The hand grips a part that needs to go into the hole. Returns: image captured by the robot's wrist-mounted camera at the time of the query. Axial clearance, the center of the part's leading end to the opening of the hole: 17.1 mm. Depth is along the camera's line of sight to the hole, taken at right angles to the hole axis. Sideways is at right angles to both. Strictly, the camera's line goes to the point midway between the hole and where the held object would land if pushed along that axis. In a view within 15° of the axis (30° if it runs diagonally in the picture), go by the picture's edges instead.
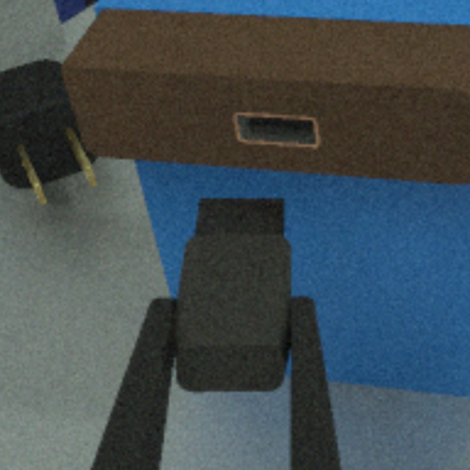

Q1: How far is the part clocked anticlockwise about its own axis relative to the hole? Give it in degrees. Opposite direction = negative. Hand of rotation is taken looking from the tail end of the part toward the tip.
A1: -5
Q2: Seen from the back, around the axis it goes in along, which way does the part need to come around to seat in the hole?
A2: Counterclockwise
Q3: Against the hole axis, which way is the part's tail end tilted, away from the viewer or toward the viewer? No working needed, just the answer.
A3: Toward
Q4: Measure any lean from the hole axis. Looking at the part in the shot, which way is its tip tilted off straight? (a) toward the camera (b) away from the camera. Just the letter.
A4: b
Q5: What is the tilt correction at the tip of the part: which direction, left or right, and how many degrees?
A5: Right, 10°
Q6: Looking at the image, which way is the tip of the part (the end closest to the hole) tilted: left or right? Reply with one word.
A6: left
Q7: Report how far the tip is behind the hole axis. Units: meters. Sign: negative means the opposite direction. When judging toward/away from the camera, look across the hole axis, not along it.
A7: 0.002
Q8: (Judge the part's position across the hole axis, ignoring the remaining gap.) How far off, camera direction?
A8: 2 mm too far from the camera.
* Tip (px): [242, 210]
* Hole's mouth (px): [276, 129]
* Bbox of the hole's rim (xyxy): [236, 114, 316, 144]
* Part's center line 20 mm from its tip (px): [236, 291]
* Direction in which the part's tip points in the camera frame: [-0.05, -0.51, 0.86]
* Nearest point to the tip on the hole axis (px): [244, 202]
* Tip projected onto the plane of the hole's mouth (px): [274, 138]
